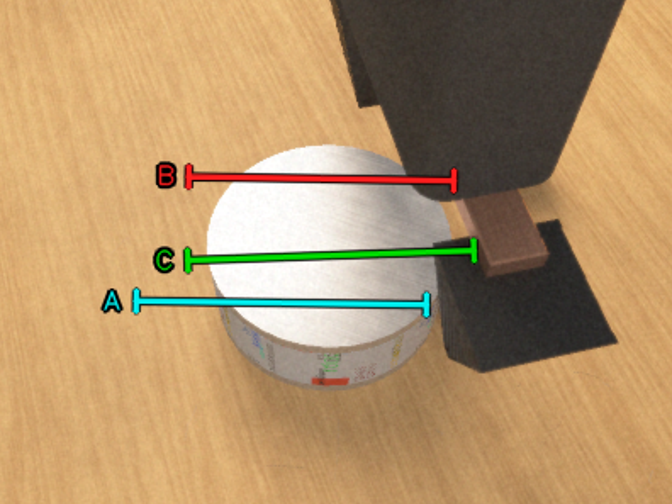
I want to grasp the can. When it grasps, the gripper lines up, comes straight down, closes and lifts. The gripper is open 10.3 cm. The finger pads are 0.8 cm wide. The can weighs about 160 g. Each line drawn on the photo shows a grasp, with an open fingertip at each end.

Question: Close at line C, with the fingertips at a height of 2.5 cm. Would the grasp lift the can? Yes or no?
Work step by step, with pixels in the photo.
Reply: Open fingertips: (187, 260) and (473, 250)
Way in: clear.
The fingers overlap it by 1.0 cm from their tips.
Width at the pads: 8.4 cm
Once gripped, the pads press on it head-on.
Weight: about 160 g
Center of mass: (329, 265), 0.1 cm horizontally from the middle of where it's gripped
The pads can hold that.
Answer: Yes
